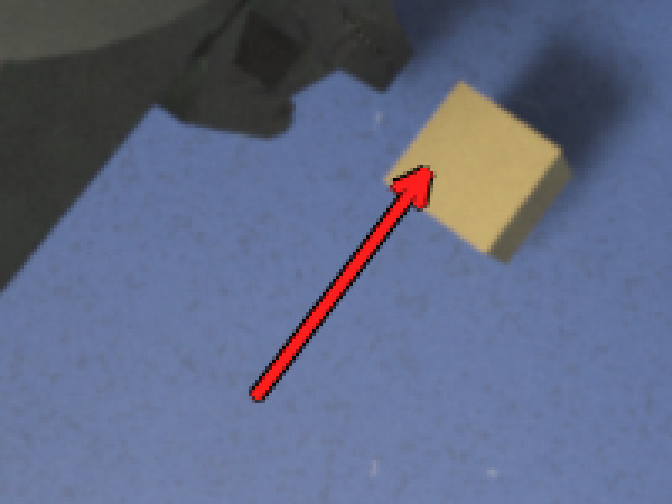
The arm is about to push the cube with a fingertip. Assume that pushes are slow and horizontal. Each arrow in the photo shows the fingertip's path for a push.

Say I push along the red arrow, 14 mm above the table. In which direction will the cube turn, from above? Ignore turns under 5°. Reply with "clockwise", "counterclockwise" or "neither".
clockwise
